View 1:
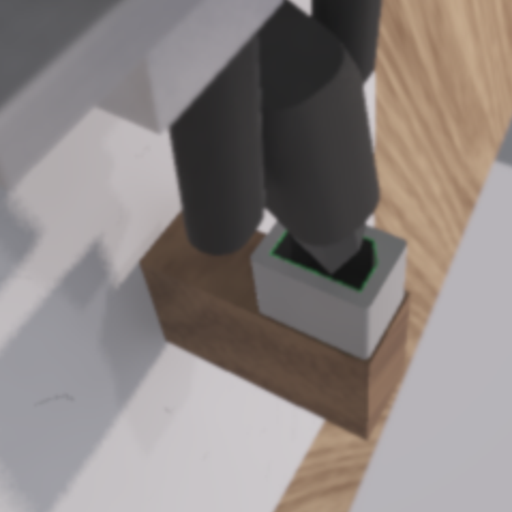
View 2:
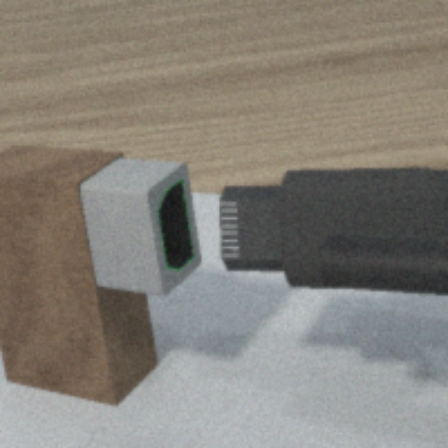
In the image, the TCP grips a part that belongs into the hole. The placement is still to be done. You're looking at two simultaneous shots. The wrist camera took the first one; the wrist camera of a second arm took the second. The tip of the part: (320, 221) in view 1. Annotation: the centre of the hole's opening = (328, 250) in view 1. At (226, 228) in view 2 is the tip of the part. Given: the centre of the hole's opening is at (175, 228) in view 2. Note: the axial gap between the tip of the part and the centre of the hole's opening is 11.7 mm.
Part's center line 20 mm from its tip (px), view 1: (302, 164)
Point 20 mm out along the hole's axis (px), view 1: (326, 180)
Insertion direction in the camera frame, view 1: [0.08, 0.65, 0.76]
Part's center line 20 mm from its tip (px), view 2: (316, 228)
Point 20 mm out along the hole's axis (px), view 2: (254, 237)
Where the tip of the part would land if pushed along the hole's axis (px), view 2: (181, 223)
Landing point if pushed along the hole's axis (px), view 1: (322, 260)

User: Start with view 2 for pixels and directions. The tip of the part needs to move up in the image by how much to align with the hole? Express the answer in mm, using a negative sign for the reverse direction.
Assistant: -1.3

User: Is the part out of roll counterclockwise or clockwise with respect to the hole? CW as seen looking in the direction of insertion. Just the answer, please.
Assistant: Clockwise

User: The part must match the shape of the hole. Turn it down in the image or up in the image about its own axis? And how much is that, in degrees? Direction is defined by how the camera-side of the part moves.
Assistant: 22° down

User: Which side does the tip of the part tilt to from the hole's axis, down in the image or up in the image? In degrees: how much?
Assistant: 6° down

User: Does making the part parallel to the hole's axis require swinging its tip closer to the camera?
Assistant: No

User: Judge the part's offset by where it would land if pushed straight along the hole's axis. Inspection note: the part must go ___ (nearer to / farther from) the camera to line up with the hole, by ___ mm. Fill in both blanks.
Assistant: Nearer to, 2.5 mm

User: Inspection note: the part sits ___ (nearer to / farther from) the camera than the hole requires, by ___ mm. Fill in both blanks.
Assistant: Farther from, 2.5 mm
